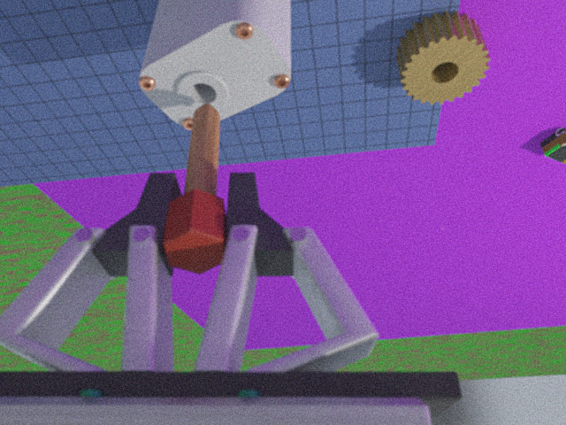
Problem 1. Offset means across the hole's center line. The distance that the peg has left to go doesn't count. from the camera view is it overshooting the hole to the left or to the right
to the right
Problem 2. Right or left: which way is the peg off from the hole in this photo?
It's off to the right.
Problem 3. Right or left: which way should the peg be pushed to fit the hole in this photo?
It should be pushed to the left.
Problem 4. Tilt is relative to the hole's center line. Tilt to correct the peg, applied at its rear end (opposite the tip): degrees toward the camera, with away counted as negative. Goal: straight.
-15°
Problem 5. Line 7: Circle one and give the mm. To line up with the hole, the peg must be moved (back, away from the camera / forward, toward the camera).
Forward, toward the camera, 2.2 mm
